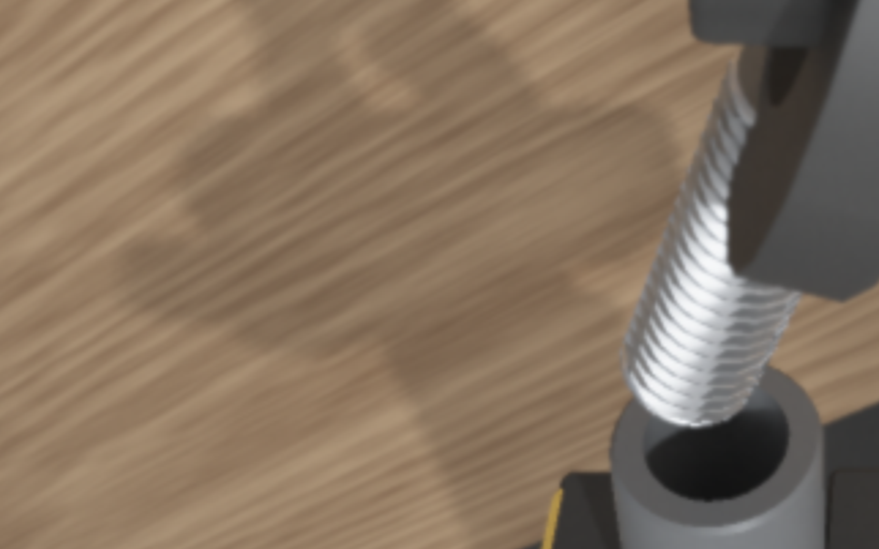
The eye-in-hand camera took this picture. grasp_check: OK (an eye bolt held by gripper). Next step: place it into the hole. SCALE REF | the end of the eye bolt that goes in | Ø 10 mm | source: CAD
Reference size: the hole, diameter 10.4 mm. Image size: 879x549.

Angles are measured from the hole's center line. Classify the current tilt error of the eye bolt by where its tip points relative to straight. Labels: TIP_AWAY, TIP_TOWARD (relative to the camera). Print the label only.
TIP_AWAY

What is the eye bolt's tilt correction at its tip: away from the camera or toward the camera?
The tip needs 9° toward the camera.

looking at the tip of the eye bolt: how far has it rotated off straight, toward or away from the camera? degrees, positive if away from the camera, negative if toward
+9°

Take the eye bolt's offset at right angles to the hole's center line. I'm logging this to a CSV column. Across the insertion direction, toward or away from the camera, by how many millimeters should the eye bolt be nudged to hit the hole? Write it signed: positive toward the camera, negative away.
1

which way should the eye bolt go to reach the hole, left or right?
right

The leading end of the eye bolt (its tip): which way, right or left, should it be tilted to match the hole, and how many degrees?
Right, 16°

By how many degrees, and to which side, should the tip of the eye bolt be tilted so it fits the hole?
16° to the right

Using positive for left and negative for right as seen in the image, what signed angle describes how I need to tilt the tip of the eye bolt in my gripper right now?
-16°
